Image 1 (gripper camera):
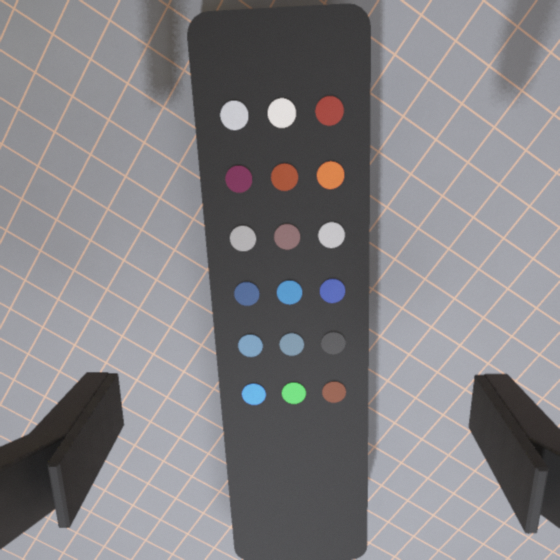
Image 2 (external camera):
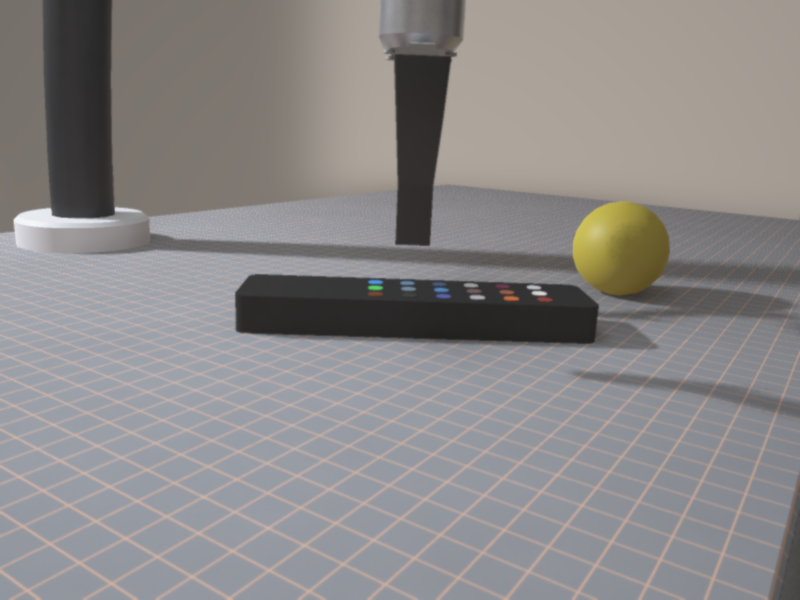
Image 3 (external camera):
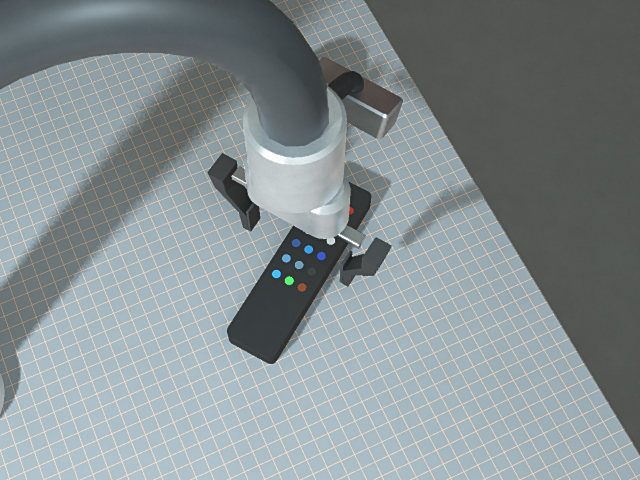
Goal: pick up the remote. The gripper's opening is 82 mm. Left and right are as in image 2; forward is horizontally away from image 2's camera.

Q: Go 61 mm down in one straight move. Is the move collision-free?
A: No
